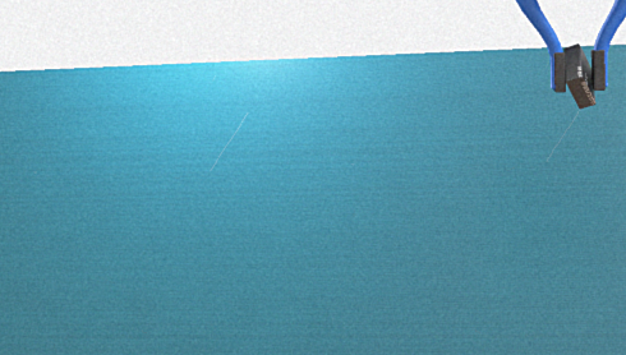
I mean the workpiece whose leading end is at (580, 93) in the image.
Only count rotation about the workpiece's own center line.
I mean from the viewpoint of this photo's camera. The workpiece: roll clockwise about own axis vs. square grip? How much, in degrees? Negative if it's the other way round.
-20
